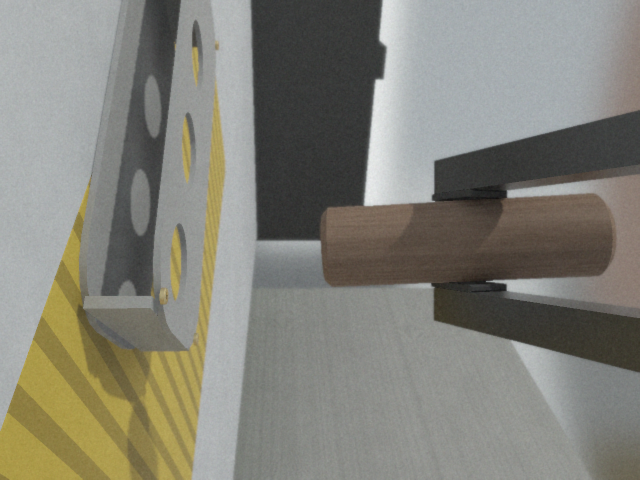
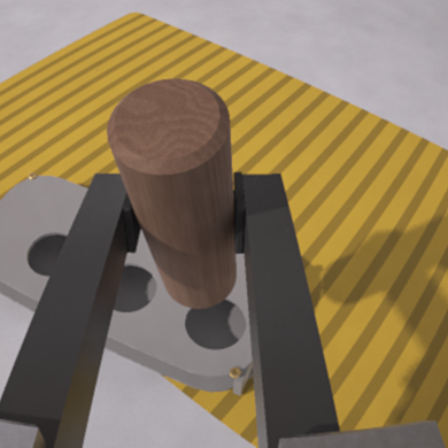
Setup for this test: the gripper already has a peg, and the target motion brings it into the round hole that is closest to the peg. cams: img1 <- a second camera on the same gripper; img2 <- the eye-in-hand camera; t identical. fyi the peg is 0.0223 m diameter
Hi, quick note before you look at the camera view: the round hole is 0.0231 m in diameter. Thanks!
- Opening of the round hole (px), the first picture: (179, 263)
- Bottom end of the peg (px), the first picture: (324, 247)
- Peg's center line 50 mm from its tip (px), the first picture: (507, 238)
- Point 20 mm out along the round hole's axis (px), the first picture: (250, 263)
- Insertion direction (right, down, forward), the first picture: [-1.00, 0.00, -0.07]
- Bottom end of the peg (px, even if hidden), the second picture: (200, 276)
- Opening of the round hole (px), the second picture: (215, 322)
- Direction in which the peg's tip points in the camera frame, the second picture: [0.05, 0.61, 0.79]
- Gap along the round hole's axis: 40.8 mm
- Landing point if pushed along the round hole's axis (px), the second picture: (202, 332)
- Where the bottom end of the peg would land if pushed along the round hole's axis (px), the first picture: (176, 247)
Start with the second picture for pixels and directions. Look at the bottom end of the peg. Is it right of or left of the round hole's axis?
Left
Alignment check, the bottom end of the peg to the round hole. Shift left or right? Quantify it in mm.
Right, 4.8 mm
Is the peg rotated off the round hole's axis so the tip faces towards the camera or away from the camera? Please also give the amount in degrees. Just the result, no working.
Away, 10°
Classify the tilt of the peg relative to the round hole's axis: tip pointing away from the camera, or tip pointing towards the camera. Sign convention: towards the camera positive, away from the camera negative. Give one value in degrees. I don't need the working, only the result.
-10
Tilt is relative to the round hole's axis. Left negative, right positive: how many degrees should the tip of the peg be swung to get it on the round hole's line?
-3°
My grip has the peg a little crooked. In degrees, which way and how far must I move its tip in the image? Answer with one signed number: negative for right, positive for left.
3°
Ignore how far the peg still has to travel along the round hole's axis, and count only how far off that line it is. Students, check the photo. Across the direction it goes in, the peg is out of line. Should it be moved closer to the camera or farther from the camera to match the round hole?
Farther
